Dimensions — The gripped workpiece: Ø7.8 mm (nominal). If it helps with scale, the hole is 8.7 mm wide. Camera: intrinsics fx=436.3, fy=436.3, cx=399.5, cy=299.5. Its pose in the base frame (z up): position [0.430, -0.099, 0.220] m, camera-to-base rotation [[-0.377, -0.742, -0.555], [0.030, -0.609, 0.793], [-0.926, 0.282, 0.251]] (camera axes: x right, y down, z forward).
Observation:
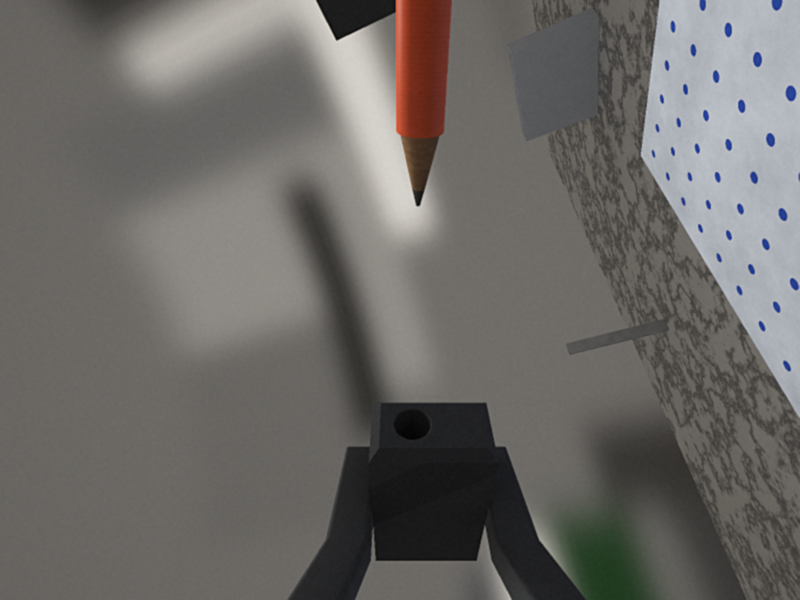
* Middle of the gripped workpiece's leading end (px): (417,205)
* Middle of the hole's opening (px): (412,423)
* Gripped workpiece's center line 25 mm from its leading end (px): (422,46)
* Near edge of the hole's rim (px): (411,439)
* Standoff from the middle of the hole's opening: 51 mm
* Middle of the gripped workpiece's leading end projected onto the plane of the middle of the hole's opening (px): (413,398)
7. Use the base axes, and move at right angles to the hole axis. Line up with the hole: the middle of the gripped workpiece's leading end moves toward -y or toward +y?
-y
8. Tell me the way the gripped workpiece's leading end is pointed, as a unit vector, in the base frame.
[-0.93, -0.03, 0.38]
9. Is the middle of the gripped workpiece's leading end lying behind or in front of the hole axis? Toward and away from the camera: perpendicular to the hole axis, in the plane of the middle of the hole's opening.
Behind
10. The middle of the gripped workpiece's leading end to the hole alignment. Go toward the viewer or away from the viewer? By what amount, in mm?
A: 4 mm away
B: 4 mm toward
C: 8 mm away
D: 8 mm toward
D
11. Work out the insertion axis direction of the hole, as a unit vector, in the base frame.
[-0.93, -0.03, 0.38]
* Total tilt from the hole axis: 0°
